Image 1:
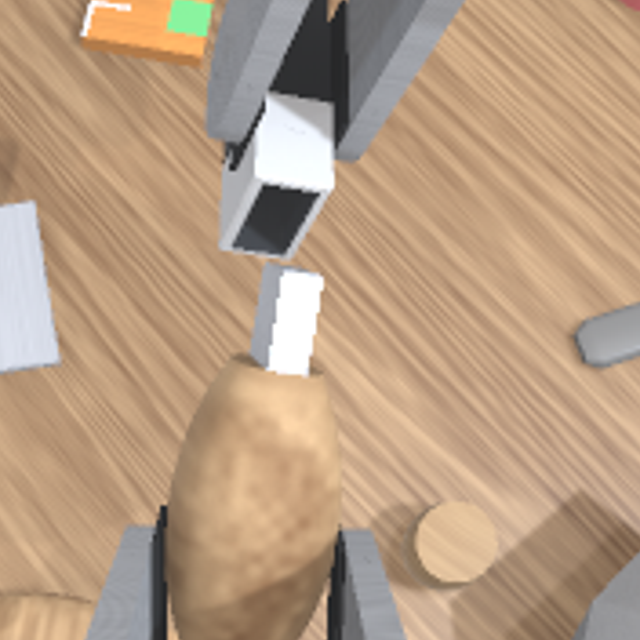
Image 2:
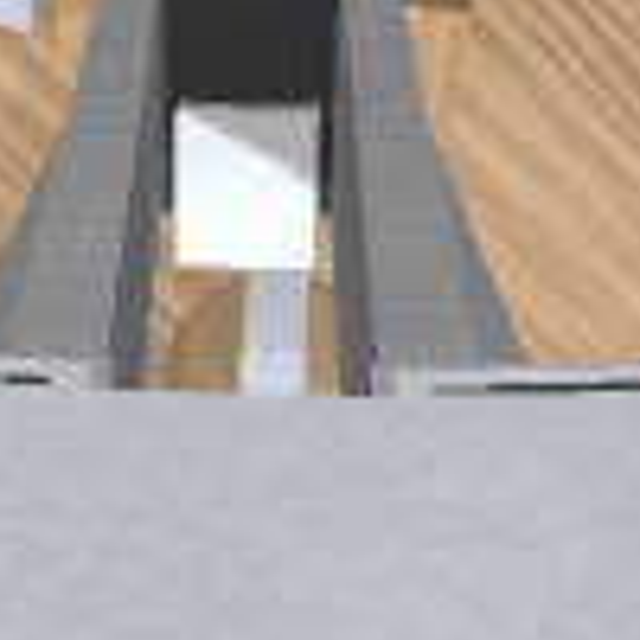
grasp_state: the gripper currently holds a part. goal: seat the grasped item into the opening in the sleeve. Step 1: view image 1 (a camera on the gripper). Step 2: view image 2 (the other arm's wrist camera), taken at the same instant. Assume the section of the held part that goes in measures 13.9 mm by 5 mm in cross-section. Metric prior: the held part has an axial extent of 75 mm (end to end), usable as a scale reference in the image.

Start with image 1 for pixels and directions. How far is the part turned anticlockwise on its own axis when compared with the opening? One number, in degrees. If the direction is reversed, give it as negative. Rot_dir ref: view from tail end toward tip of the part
2.2
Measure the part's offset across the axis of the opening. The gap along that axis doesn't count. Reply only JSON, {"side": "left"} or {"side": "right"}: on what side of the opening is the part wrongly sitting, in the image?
{"side": "right"}
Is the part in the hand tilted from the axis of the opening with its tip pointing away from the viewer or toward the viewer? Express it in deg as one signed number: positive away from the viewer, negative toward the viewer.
-32.5
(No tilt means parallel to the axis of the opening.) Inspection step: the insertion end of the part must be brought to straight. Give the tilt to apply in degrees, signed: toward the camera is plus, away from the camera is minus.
-32.5°
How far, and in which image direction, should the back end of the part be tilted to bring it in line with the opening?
8.7° to the right
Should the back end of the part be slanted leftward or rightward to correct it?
It should be slanted rightward.
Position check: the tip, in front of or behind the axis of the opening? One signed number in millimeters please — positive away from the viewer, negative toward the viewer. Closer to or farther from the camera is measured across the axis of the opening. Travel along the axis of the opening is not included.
1
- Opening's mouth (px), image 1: (273, 221)
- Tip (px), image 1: (292, 268)
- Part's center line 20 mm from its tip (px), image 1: (267, 418)
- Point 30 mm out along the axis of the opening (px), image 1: (270, 433)
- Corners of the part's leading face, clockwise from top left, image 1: (265, 262), (299, 267), (321, 275), (284, 270)
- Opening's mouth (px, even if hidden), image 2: (245, 214)
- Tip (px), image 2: (277, 281)
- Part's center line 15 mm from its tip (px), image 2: (273, 357)
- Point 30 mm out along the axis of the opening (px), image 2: (238, 511)
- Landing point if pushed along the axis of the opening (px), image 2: (279, 212)
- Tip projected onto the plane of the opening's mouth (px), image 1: (292, 226)
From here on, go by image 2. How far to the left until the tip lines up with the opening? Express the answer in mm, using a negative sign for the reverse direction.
3
